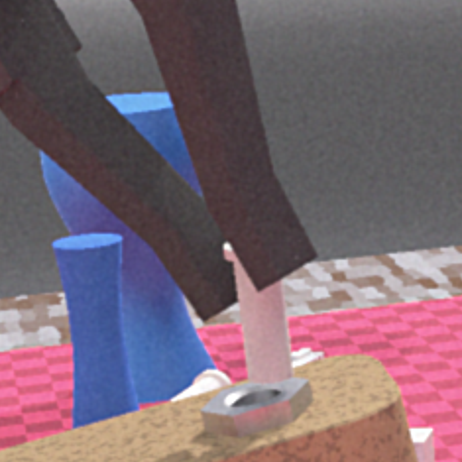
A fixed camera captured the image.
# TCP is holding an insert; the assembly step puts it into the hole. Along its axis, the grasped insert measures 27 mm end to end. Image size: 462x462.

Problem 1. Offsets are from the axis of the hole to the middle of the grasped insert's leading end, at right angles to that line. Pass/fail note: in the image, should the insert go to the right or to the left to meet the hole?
To the left
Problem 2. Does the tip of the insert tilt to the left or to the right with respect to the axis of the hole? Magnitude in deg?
8° left
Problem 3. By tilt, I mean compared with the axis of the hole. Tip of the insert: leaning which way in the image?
Left
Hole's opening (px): (254, 394)
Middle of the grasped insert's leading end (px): (271, 376)
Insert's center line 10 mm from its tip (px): (265, 327)
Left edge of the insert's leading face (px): (248, 379)
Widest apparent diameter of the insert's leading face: 46 px
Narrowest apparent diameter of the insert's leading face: 13 px
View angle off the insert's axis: 73°
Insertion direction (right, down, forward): [0.22, 0.93, 0.28]
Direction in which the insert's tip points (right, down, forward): [0.09, 0.95, 0.29]
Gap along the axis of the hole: 3.3 mm
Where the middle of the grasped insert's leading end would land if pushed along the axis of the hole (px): (275, 391)
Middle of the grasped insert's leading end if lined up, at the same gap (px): (250, 379)
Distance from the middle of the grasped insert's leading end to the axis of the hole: 4.4 mm
